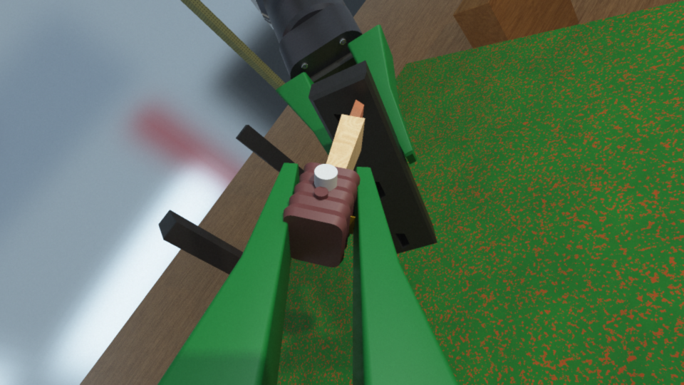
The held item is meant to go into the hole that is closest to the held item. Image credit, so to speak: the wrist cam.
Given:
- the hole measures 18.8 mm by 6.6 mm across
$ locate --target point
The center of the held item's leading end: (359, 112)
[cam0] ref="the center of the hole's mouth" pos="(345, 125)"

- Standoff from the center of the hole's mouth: 6.7 mm
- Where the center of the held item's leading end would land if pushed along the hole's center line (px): (358, 107)
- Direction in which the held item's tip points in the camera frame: [0.22, -0.68, 0.70]
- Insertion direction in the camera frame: [0.03, -0.63, 0.78]
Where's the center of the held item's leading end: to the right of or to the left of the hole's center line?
Right
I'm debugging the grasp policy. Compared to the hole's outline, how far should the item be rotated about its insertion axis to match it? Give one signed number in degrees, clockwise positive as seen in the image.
-29°
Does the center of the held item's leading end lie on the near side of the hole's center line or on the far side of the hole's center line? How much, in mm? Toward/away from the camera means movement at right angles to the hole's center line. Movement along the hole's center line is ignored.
Near side, 11.4 mm
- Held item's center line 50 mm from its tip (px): (337, 171)
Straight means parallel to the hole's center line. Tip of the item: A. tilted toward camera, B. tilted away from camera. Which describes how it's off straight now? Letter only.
A
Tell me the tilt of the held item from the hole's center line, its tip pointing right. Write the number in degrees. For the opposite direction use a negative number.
11
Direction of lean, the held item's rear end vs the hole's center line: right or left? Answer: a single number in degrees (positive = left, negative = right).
11
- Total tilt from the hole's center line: 12°
